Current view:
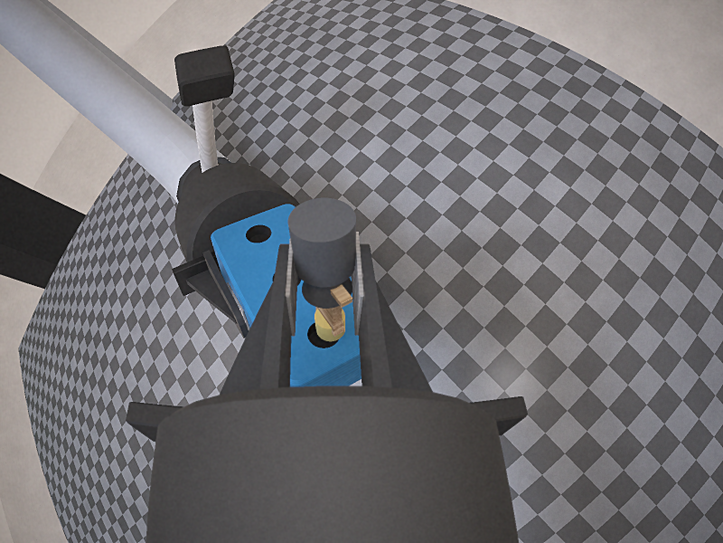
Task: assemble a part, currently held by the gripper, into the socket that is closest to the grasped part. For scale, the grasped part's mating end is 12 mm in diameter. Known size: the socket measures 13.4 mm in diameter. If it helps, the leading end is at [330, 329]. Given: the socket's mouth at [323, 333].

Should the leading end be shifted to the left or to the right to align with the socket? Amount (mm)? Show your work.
Leading end at [330, 329], socket at [323, 333]
Gap along the axis ≈ 0.5 mm
Pushed straight in, it lands at [330, 330]
Its miss has a component of 7.2 px to the right
Scale that way ≈ 2.44 px/mm
Offset = 7.2 / 2.44 = 3.0 mm
Final answer: left, 3.0 mm

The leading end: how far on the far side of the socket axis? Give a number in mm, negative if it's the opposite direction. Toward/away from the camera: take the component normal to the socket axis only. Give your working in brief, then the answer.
Leading end at [330, 329], socket at [323, 333]
Gap along the axis ≈ 0.5 mm
Pushed straight in, it lands at [330, 330]
Its miss has a component of 3.7 px further from the camera
Scale that way ≈ 2.09 px/mm
Offset = 3.7 / 2.09 = 1.8 mm
Final answer: 1.8

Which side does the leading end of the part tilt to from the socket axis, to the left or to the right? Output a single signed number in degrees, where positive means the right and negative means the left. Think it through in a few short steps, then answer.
Leading end at [330, 329]
50 mm back along its center line: [323, 240]
If it were straight, that would be at [332, 243]
The difference has a component of 8.9 px to the left
At about 3.26 px/mm, that's 8.9 / 3.26 = 2.7 mm
Its rear end leans asin(2.7 / 50) = 3° that way, so its leading end points to the right
Final answer: 3

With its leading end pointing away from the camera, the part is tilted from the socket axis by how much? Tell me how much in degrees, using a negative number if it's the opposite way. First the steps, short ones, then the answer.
Leading end at [330, 329]
50 mm back along its center line: [323, 240]
If it were straight, that would be at [332, 243]
The difference has a component of 2.5 px further from the camera
At about 2.32 px/mm, that's 2.5 / 2.32 = 1.1 mm
Its rear end leans asin(1.1 / 50) = 1° that way, so its leading end points nearer to the camera
Final answer: -1

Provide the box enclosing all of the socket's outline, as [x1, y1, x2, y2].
[307, 320, 339, 348]

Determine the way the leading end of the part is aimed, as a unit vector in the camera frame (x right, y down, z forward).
[-0.02, 0.66, 0.75]

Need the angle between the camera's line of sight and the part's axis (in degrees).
33 degrees

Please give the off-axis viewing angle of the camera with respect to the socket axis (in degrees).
31 degrees

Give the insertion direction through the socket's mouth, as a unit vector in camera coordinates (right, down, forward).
[-0.07, 0.65, 0.76]
